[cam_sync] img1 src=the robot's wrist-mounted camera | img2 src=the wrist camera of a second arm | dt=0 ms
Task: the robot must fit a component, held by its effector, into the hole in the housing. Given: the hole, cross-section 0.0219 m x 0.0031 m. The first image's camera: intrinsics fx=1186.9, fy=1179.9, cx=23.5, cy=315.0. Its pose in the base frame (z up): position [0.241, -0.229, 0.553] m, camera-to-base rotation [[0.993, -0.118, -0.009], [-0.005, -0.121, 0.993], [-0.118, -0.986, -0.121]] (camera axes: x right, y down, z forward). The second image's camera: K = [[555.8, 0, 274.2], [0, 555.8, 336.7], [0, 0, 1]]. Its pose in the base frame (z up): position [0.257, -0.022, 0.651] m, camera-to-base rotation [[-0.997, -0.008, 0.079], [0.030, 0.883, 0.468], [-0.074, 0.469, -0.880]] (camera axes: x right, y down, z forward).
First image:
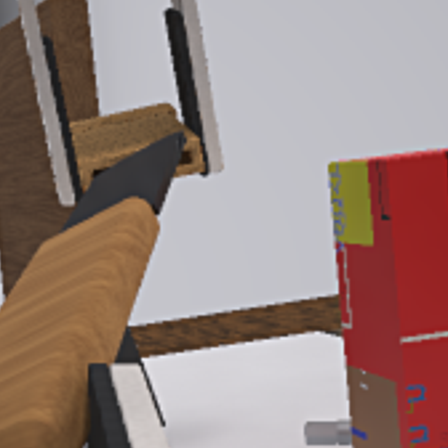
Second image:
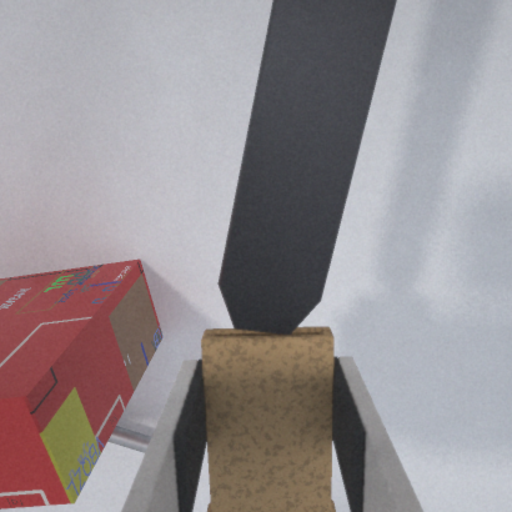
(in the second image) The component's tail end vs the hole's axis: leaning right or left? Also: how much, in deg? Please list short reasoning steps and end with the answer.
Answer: Tip at (262, 331)
50 mm back along its center line: (323, 58)
If it were straight, that would be at (255, 50)
The difference has a component of 67.7 px right
At about 5.84 px/mm, that's 67.7 / 5.84 = 11.6 mm
Its tail end leans asin(11.6 / 50) = 13° that way, so its tip points left
Final answer: 13 deg right
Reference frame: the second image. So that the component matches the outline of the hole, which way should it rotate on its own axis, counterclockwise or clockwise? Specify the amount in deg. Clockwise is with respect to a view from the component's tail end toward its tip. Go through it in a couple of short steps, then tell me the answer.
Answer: Across its tip, its midline runs from (234, 328) to (289, 334)
Matched to the hole, that would run from (233, 325) to (291, 337)
So it's rolled about 18° counterclockwise
Final answer: 18 deg clockwise
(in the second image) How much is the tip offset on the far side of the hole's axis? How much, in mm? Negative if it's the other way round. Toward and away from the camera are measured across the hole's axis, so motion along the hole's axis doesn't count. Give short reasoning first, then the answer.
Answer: The second image: tip at (262, 331), hole at (267, 332)
The first image: tip at (144, 150), hole at (142, 167)
Let g be the gap along the axis, d the offset away from the second image's camera, and s the offset to the right in the second image
s ≈ -1.0 mm
In the second image it looks 0.3 mm out along the axis: 0.96 g + 0.3 d = 0.3
In the first image it looks -2.7 mm out along the axis: 0.21 g + 0.9 d - 0.39 s = -2.7
Solving: g = 1.5 mm, d = -3.8 mm
Final answer: -3.8
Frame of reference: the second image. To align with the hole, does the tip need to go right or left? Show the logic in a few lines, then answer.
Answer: Tip at (262, 331), hole at (267, 332)
Gap along the axis ≈ 1.5 mm
Pushed straight in, it lands at (262, 338)
Its miss has a component of 5.2 px left
Scale that way ≈ 4.95 px/mm
Offset = 5.2 / 4.95 = 1.1 mm
Final answer: Right
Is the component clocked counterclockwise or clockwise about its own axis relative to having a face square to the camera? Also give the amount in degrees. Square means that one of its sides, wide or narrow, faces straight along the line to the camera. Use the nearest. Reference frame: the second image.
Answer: 22 deg counterclockwise
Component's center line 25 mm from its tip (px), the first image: (130, 177)
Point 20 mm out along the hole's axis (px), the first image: (154, 184)
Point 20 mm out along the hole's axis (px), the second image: (265, 234)
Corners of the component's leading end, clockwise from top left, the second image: (233, 327), (288, 333), (290, 335), (235, 329)
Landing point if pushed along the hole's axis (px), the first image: (143, 149)
